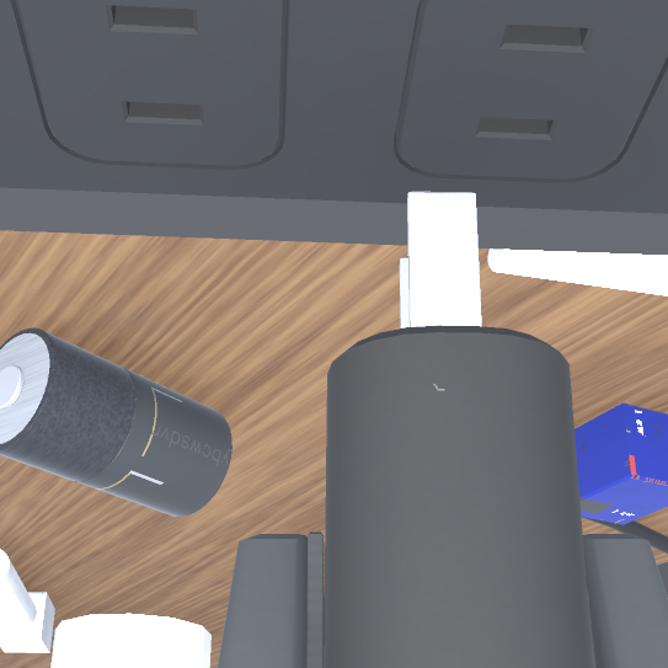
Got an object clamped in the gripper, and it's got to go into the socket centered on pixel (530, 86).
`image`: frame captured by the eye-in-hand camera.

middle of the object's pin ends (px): (435,228)
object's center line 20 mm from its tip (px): (440,416)
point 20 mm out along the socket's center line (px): (547,265)
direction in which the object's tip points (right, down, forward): [0.01, -0.93, 0.38]
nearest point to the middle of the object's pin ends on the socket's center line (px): (538,169)
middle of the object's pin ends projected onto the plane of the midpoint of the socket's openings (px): (431,148)
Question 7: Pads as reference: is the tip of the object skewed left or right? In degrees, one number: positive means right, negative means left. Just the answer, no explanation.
1
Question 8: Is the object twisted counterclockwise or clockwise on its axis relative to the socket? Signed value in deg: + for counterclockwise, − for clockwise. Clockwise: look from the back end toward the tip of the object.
3
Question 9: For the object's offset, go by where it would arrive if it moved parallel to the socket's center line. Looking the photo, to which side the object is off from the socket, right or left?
Left
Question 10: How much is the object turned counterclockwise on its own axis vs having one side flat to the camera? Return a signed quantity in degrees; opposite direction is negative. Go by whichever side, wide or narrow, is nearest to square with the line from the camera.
-6
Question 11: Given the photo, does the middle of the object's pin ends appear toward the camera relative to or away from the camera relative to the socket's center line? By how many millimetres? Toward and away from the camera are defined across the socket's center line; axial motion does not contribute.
8 mm away
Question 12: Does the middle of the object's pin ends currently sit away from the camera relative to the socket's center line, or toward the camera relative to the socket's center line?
away
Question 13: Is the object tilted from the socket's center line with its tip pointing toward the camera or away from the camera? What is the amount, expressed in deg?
3° toward
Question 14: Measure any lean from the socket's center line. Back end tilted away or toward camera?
away
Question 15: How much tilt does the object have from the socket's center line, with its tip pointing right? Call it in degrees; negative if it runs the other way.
1
